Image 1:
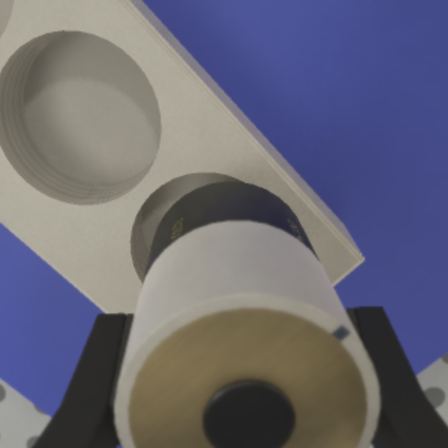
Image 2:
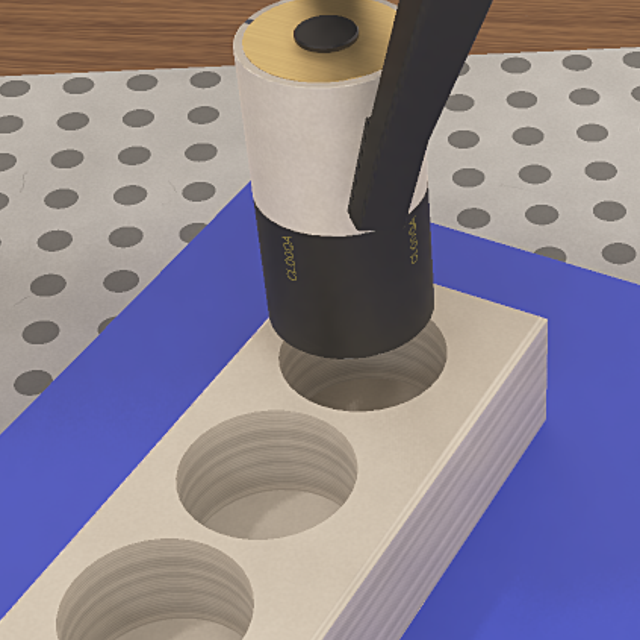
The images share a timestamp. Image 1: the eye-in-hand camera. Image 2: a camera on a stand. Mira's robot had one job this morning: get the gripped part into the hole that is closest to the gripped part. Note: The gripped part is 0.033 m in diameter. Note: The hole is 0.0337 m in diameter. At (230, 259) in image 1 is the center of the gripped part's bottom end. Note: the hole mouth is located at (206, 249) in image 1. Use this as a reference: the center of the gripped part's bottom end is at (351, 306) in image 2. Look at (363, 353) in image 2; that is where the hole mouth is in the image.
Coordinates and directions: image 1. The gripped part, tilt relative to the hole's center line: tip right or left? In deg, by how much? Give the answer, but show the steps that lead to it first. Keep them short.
Tip at (230, 259)
50 mm back along its center line: (243, 375)
If it were straight, that would be at (233, 377)
The difference has a component of 10.1 px right
At about 7.16 px/mm, that's 10.1 / 7.16 = 1.4 mm
Its rear end leans asin(1.4 / 50) = 2° that way, so its tip points left
=> Left, 2 deg

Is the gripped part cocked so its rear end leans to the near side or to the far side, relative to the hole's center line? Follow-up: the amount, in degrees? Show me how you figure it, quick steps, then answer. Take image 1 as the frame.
If it were straight, the gripped part would be seen about 19° from end-on
It's seen about 19° from end-on
Its rear end leans 19 - 19 = 0°
=> 0 deg

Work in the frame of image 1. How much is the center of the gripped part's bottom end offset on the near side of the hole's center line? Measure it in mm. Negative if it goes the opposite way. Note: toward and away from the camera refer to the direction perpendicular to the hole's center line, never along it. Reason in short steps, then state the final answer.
Image 1: tip at (230, 259), hole at (206, 249)
Image 2: tip at (351, 306), hole at (363, 353)
Let g be the gap along the axis, d the offset away from image 1's camera, and s the offset to the right in image 1
s ≈ 5.1 mm
In image 1 it looks 1.9 mm out along the axis: 0.31 g + 0.95 d - 0.05 s = 1.9
In image 2 it looks 9.4 mm out along the axis: 0.75 g + 0.15 d + 0.65 s = 9.4
Solving: g = 8.2 mm, d = -0.4 mm
=> 0.4

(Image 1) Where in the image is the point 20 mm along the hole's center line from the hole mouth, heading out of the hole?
(204, 281)

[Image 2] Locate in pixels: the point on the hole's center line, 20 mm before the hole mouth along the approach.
(357, 276)

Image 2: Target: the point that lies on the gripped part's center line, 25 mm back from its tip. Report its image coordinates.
(342, 204)

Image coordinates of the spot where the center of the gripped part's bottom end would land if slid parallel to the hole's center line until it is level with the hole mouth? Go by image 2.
(354, 338)

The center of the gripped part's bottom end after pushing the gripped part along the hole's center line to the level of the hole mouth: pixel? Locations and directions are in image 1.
(229, 247)
